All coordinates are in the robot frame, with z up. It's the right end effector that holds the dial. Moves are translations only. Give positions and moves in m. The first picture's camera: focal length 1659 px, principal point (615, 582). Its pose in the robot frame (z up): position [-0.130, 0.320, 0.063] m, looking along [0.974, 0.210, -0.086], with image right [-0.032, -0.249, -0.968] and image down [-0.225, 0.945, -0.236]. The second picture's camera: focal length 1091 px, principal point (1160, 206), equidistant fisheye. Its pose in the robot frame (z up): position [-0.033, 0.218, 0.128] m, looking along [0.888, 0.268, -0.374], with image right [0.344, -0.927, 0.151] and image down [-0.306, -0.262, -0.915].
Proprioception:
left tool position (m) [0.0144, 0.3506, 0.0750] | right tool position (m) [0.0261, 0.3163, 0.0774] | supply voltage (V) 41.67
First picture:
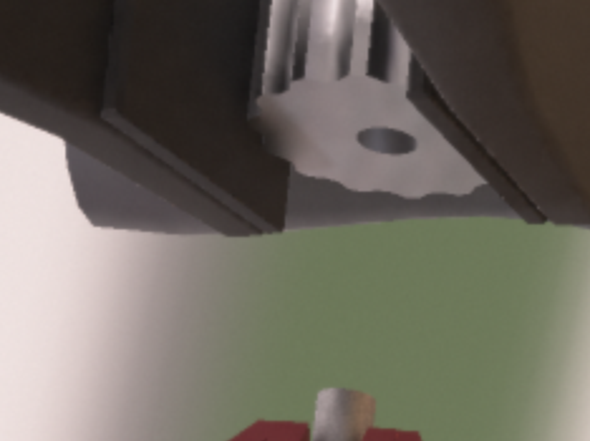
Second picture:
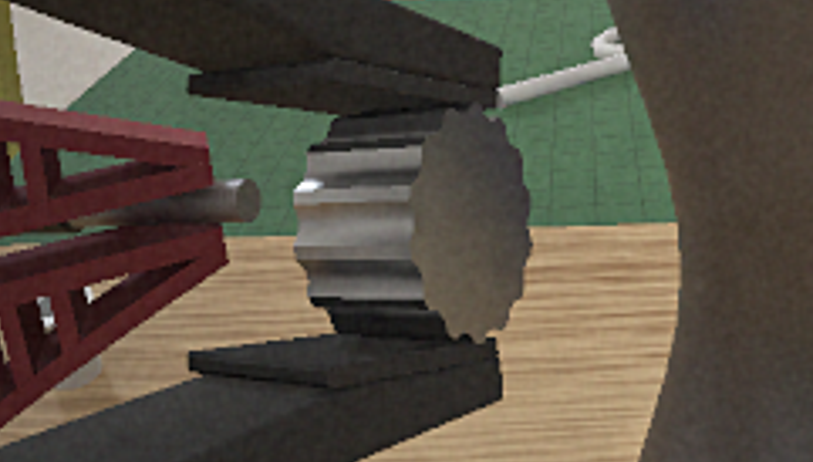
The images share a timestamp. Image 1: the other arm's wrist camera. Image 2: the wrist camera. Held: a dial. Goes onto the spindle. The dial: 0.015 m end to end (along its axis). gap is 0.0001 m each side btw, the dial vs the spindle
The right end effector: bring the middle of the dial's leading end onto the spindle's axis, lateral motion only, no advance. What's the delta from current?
[0.0050, 0.0026, 0.0011]

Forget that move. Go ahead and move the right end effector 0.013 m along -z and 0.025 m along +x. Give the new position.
[0.0511, 0.3163, 0.0644]

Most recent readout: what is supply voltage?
41.67 V
